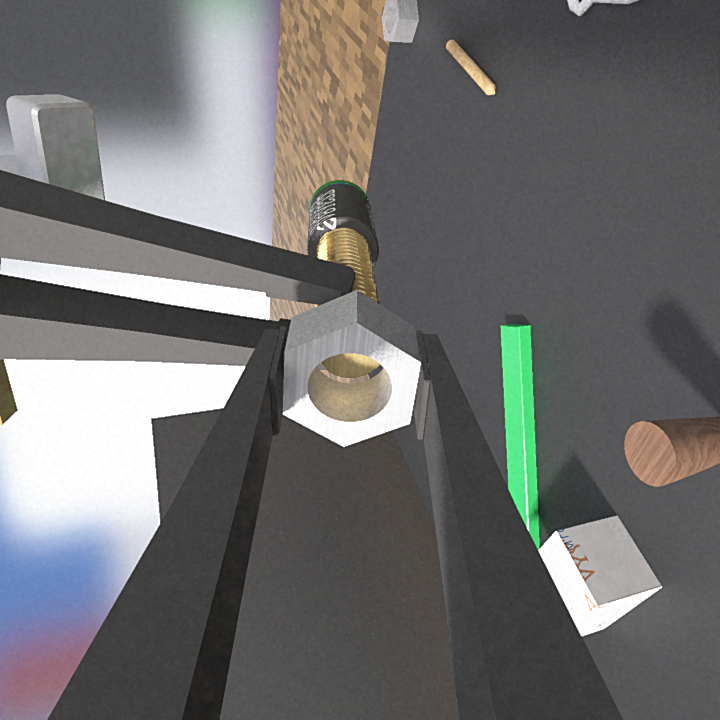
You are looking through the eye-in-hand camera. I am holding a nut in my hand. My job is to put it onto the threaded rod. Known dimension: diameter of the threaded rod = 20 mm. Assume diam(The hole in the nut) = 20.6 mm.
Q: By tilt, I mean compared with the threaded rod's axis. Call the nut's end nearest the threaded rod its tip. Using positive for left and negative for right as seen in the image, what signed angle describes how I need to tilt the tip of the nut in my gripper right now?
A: 3°

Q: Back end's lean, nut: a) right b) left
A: b

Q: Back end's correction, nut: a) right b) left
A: a
